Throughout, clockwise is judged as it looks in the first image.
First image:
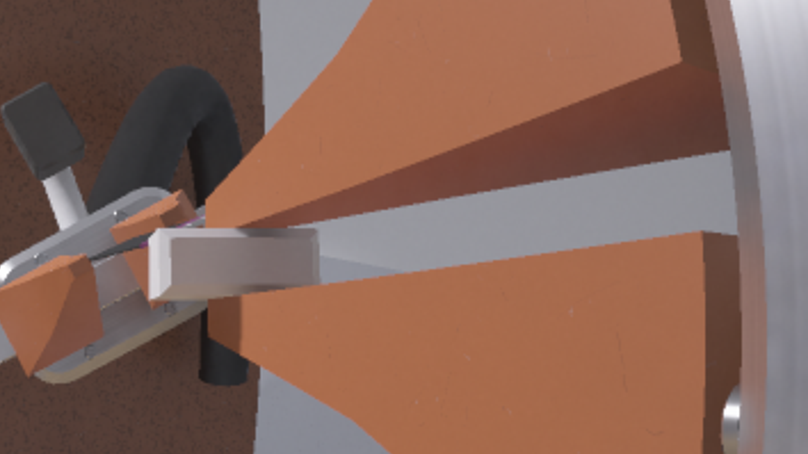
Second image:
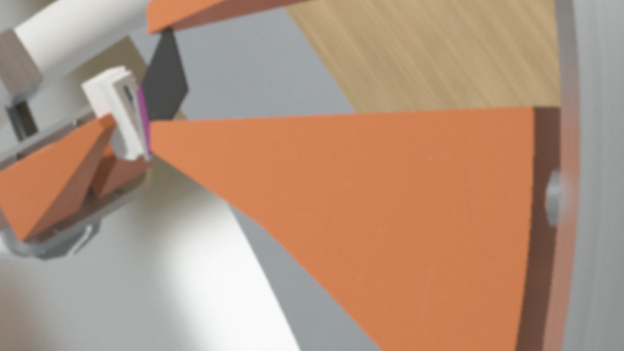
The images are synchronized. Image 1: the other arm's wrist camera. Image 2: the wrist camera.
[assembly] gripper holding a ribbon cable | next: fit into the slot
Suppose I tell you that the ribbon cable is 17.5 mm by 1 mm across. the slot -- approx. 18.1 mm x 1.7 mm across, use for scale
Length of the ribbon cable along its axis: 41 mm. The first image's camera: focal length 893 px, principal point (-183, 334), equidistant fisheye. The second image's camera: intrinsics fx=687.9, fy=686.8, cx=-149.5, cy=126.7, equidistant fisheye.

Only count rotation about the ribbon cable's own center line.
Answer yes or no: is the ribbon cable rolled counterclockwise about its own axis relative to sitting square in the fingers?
No
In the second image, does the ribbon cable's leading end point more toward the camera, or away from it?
Away
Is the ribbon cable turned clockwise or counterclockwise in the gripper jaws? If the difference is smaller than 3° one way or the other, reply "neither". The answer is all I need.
Clockwise
